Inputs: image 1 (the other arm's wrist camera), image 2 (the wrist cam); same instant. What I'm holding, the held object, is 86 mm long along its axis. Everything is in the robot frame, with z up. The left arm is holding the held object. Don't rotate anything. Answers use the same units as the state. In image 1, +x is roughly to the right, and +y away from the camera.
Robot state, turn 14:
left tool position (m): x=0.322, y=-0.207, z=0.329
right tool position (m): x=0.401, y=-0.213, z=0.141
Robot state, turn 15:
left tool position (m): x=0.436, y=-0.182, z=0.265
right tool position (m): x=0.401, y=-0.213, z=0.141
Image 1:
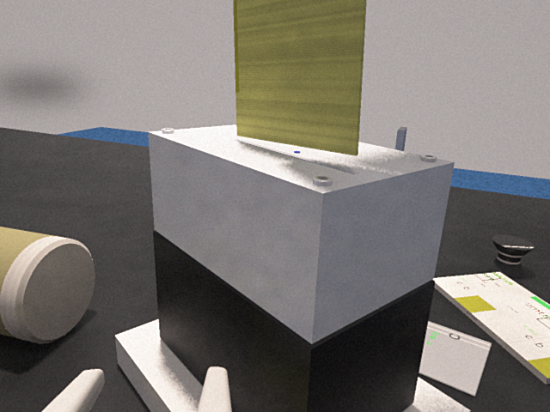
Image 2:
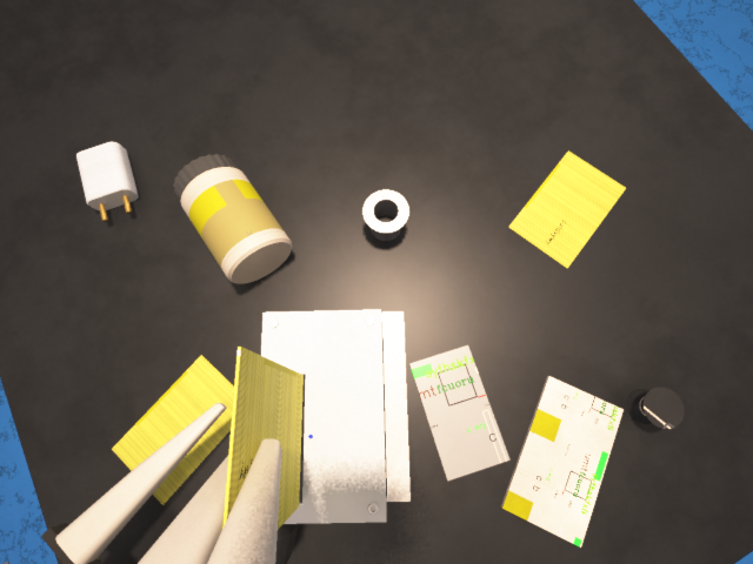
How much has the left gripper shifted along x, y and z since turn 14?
x=0.114, y=0.025, z=-0.064
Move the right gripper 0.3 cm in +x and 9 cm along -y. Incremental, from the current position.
x=0.003, y=-0.090, z=0.000
